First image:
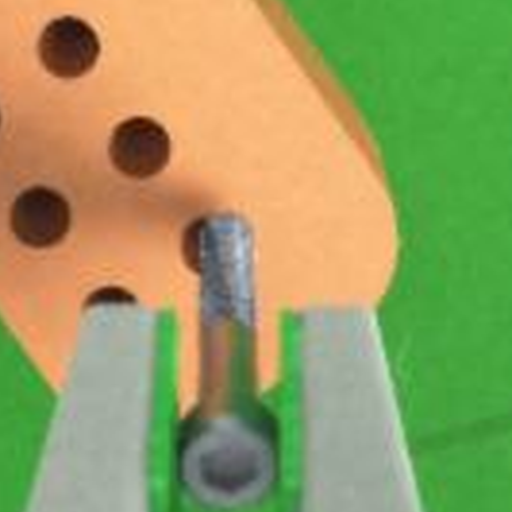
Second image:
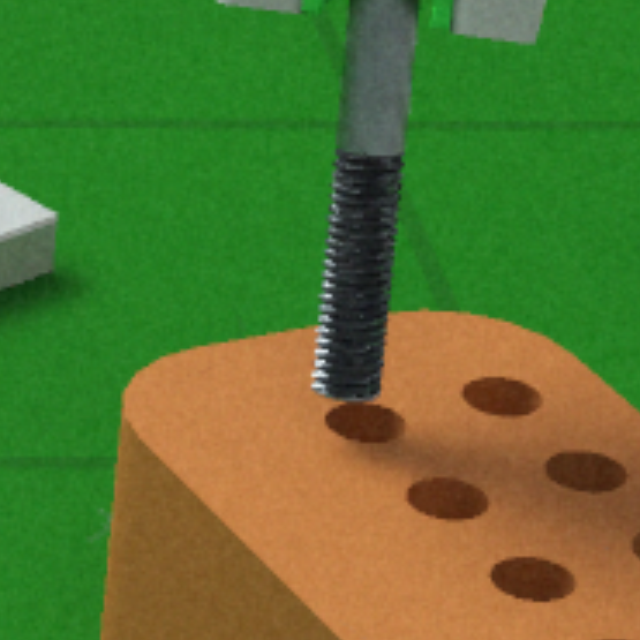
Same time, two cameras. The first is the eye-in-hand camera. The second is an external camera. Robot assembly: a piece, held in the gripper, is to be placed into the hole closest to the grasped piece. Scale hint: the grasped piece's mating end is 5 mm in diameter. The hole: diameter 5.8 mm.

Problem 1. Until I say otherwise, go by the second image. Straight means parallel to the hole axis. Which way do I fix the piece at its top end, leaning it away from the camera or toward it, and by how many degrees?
Toward the camera, 12°

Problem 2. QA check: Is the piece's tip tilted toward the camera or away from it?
The tip is tilted 12° toward the camera.

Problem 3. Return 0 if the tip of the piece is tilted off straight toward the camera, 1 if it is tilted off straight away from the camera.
0

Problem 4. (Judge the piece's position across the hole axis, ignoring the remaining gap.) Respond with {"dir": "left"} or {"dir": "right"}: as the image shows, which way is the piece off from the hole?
{"dir": "left"}

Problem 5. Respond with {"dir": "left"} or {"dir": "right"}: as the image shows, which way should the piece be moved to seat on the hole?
{"dir": "right"}

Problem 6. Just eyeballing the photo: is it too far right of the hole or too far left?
It's too far left.

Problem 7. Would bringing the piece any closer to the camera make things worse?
Yes

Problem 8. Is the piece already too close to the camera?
Yes

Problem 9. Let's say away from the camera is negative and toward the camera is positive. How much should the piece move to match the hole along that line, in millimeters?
-2.1 mm
